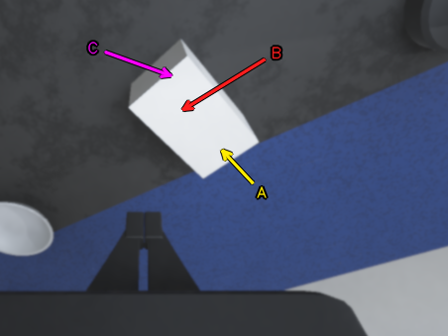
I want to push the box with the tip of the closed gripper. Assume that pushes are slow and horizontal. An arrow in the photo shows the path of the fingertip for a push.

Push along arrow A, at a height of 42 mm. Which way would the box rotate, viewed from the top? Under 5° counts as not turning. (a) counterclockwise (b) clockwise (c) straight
c
